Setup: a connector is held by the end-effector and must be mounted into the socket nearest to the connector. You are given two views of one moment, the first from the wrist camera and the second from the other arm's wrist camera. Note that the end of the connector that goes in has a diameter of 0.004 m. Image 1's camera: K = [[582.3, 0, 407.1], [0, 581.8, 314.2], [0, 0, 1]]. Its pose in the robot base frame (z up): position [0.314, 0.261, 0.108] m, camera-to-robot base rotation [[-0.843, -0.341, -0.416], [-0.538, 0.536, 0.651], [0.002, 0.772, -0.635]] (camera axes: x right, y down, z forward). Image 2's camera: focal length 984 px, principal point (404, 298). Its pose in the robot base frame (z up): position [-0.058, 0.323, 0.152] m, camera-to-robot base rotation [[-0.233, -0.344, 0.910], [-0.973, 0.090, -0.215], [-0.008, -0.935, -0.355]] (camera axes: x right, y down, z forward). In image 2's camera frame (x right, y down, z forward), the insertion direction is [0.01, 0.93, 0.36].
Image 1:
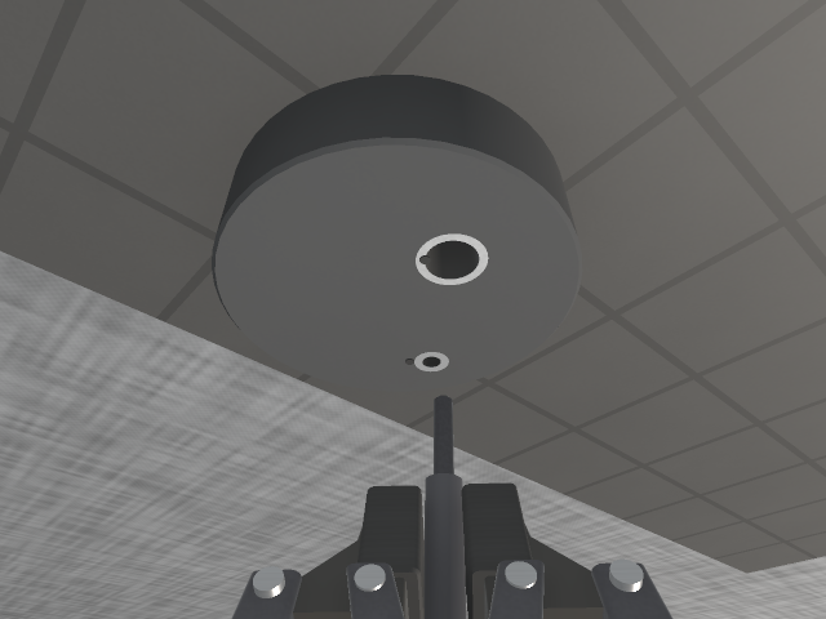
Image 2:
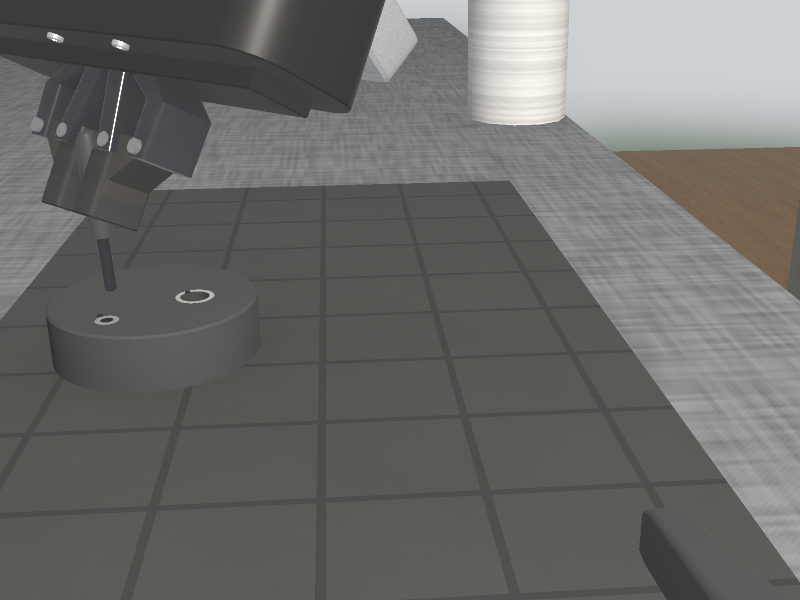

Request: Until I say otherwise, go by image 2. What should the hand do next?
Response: Swing the connector's rear end 2 degrees right, pivoting on its tip. Move the connector 2.5 mm left and 1.0 mm to the far side. Then push it straight in.
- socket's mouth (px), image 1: (431, 361)
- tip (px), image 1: (443, 398)
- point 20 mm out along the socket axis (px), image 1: (434, 443)
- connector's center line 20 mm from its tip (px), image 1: (443, 490)
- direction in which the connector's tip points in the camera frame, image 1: [0.03, -0.79, 0.61]
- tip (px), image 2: (111, 289)
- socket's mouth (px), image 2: (106, 320)
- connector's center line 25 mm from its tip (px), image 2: (98, 214)
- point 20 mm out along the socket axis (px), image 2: (99, 261)
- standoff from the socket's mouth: 10.5 mm
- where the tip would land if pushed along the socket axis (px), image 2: (114, 320)
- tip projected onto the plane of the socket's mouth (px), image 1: (441, 357)
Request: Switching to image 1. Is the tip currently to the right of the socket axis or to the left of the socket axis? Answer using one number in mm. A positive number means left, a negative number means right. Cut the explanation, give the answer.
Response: -2.2
